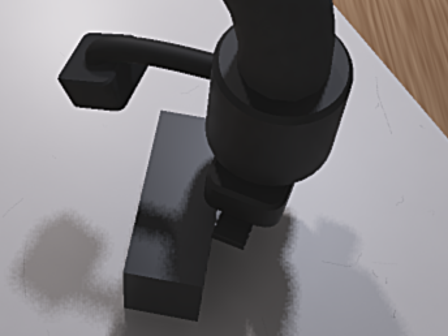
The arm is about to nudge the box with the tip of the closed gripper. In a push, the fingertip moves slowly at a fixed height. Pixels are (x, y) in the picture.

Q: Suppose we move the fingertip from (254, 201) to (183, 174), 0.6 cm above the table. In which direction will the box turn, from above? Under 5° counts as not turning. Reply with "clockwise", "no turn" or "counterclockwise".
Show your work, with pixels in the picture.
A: In the picture, it goes mostly left.
The center of mass is at (178, 213). Projected to the push's height, it's at (177, 227).
The push's line passes above the center of mass.
Pushing left, above the center of mass, turns it counterclockwise.
Answer: counterclockwise
